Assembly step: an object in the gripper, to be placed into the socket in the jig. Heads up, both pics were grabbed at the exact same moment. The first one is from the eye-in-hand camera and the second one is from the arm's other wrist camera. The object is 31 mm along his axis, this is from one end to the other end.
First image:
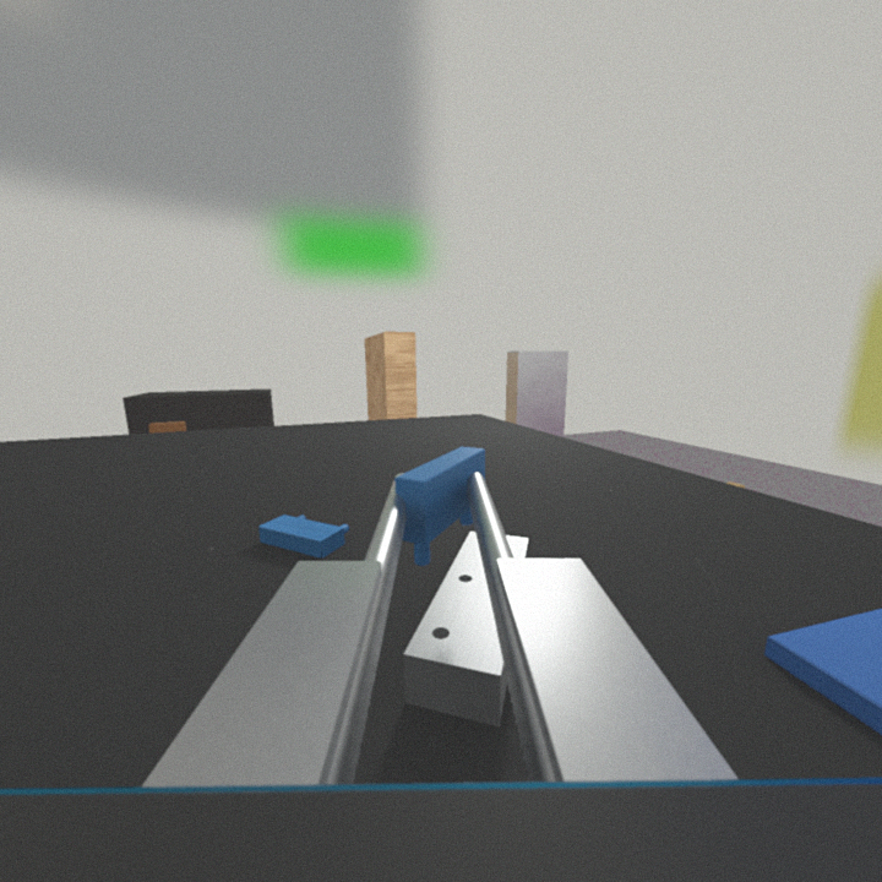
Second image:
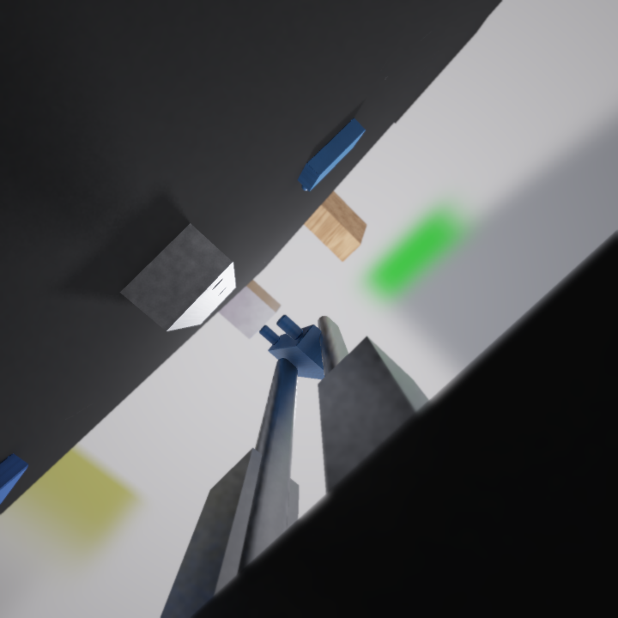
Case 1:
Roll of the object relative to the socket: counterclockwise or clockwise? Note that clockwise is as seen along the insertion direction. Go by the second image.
Clockwise
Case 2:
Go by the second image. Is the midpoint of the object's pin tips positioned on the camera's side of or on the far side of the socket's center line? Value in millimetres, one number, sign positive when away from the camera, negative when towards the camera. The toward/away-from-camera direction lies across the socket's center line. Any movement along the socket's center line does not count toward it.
-1.0
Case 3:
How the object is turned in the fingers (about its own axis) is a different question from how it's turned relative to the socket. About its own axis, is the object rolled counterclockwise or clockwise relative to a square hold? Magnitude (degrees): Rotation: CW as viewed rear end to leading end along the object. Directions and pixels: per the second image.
Clockwise, 27.8°
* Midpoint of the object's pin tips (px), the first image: (446, 541)
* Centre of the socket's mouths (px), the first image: (454, 602)
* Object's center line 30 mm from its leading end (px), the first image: (446, 462)
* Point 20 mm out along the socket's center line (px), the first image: (454, 554)
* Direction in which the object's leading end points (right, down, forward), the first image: [0.01, 0.98, 0.20]
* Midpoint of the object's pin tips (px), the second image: (269, 323)
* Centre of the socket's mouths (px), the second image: (220, 288)
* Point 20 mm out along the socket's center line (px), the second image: (255, 319)
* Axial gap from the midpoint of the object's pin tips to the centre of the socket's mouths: 25.5 mm
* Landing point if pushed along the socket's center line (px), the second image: (224, 283)
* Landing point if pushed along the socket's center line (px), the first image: (447, 603)
